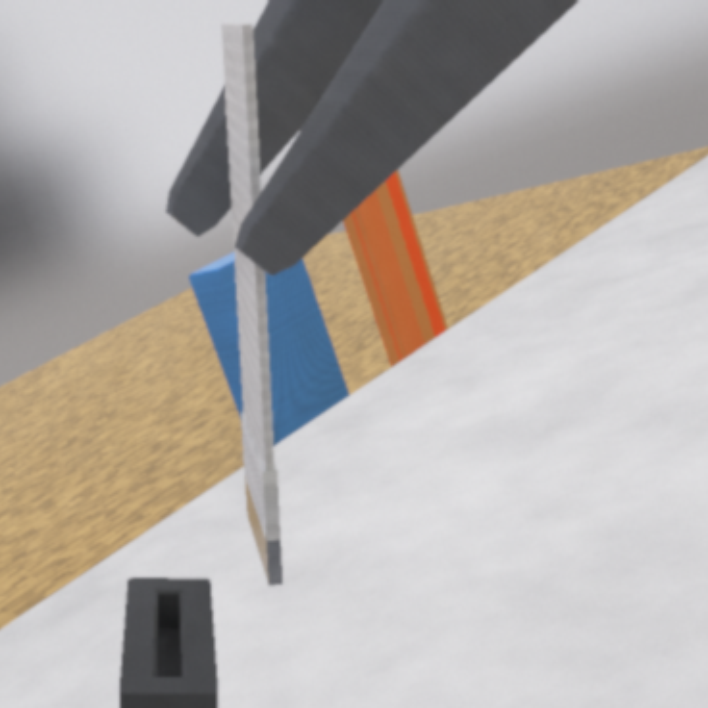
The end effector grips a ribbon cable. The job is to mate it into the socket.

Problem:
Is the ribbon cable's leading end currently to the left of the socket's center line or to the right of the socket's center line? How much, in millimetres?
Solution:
right, 8.2 mm

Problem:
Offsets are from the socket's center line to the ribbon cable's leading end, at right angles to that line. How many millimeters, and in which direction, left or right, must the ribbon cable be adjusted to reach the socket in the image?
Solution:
8.2 mm, left

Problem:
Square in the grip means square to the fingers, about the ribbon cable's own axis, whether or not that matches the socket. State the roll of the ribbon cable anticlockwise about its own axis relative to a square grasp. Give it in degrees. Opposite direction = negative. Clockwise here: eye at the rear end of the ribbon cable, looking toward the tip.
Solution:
-14

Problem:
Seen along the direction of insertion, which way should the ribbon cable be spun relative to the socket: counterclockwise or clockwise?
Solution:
It should be spun clockwise.

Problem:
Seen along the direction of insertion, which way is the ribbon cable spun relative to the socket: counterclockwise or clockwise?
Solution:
It's spun counterclockwise.

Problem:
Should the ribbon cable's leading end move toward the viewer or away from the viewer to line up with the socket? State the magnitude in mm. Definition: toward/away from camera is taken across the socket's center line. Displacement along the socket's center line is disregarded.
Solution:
toward, 0.7 mm

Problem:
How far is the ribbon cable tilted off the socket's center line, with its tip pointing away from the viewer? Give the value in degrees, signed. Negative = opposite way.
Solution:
1

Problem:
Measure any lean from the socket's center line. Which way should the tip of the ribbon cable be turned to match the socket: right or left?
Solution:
Left

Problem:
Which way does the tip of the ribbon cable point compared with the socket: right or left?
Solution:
Right

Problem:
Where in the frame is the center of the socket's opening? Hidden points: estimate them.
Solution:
(169, 630)

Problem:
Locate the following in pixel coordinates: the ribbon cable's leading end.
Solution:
(263, 547)

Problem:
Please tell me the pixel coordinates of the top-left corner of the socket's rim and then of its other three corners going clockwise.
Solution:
(157, 590), (180, 590), (181, 675), (155, 675)

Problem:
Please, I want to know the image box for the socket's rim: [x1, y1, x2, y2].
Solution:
[155, 590, 181, 675]

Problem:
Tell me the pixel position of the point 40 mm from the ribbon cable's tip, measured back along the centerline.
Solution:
(238, 67)

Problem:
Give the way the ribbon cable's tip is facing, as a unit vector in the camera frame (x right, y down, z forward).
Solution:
[0.07, 0.94, 0.34]

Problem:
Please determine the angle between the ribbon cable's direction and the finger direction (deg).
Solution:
43 deg

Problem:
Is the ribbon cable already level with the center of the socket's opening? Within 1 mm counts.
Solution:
no

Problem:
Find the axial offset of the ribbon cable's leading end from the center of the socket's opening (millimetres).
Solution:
7.8 mm

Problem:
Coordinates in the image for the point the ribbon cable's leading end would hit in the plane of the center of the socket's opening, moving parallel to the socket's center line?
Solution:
(261, 628)

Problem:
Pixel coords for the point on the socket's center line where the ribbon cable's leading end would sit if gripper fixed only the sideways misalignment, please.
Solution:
(169, 549)

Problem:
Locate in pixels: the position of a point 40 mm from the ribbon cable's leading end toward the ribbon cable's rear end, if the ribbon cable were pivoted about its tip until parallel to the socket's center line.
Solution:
(279, 66)
